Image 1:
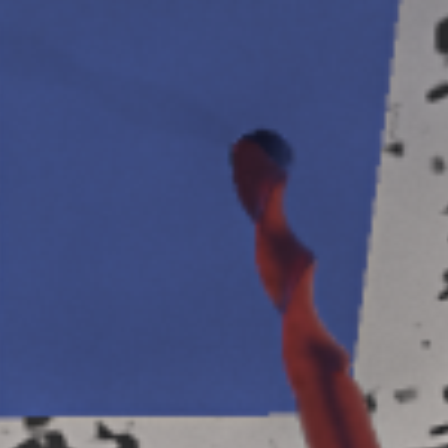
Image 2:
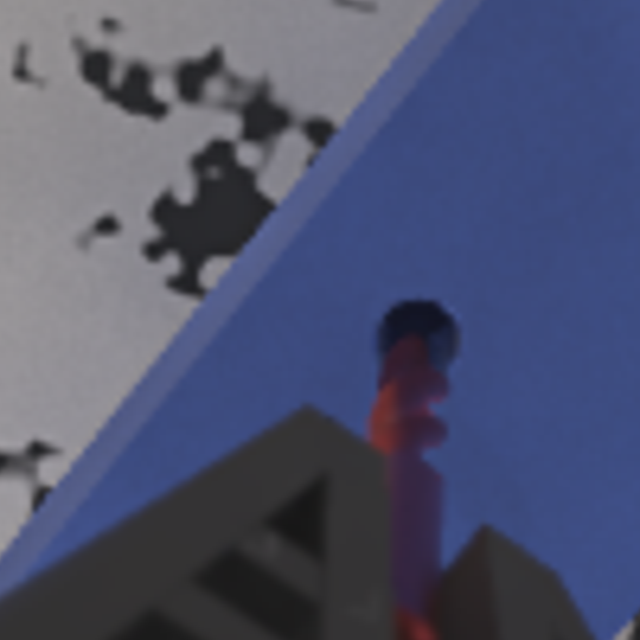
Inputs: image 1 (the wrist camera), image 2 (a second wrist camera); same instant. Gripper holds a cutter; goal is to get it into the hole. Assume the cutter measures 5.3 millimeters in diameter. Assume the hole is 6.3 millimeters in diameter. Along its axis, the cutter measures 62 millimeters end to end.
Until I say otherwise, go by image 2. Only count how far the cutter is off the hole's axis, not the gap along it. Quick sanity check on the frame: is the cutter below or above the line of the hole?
Below
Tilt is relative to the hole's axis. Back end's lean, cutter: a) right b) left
b
